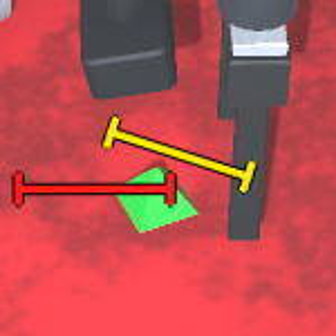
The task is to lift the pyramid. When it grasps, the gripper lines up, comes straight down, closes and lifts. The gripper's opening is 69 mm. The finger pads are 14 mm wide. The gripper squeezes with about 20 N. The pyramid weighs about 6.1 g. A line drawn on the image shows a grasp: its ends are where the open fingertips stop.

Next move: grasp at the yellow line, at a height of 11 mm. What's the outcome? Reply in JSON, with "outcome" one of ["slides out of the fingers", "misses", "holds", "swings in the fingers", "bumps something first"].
{"outcome": "misses"}
